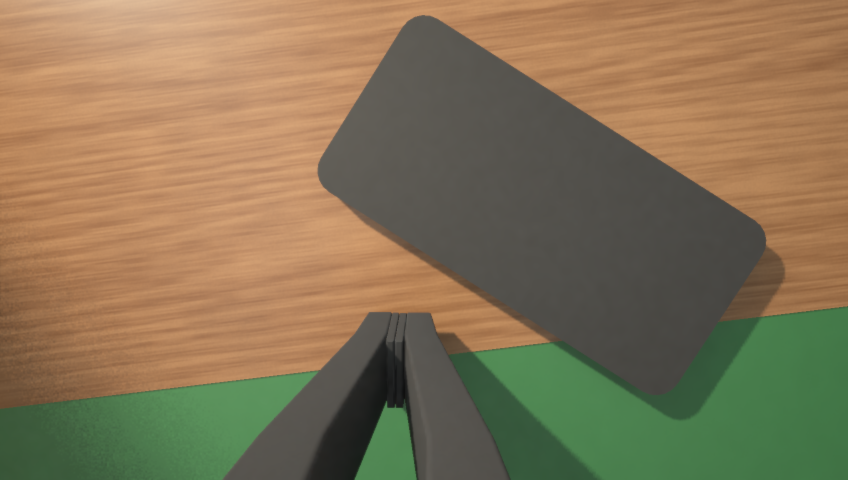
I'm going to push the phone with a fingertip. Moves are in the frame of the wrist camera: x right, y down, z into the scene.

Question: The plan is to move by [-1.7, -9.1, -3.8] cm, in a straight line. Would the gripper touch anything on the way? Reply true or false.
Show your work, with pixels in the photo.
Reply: Path of the gripper's tip: [399, 342] to [325, 25]
Height above the table: 0.4 cm to 4.0 cm
Nothing is in the way.
Answer: false
